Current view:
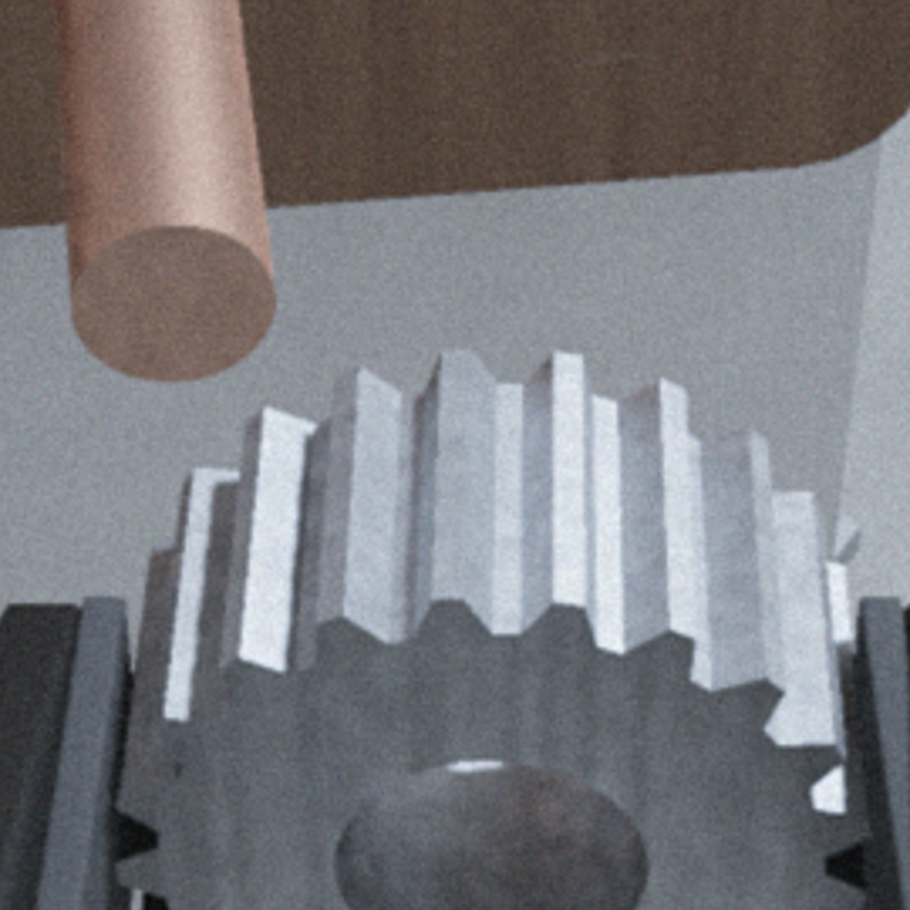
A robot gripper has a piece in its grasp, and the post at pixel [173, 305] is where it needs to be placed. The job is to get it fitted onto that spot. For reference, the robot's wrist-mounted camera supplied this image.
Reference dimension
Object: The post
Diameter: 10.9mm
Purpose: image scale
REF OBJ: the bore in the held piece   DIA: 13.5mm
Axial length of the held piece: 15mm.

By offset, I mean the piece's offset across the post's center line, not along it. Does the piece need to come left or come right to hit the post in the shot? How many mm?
Left, 14 mm
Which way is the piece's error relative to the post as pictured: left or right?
Right
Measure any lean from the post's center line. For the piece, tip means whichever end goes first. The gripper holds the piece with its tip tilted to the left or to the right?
The tip is tilted to the right.
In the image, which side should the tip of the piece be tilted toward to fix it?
Left
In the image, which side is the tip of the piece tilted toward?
Right
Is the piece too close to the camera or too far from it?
Too close
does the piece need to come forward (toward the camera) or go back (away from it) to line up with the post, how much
back, 3 mm
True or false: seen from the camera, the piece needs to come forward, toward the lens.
False
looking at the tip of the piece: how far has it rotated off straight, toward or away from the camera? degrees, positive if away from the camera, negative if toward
+2°
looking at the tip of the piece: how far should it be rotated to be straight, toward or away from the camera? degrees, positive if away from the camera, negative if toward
-2°
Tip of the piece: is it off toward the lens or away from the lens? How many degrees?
Away from the lens, 2°
